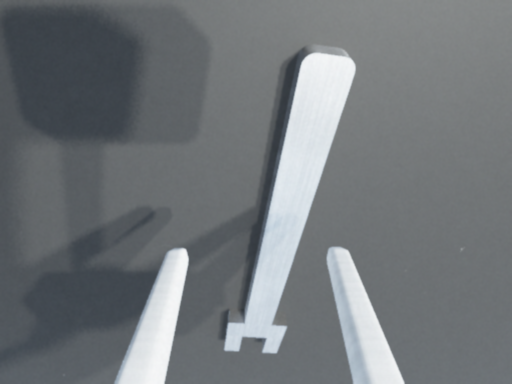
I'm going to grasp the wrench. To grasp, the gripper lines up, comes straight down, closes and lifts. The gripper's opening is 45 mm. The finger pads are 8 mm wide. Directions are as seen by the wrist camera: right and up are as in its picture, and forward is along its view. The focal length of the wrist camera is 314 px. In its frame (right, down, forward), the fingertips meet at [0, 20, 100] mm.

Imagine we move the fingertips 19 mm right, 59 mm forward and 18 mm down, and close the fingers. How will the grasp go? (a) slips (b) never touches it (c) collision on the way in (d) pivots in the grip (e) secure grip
e
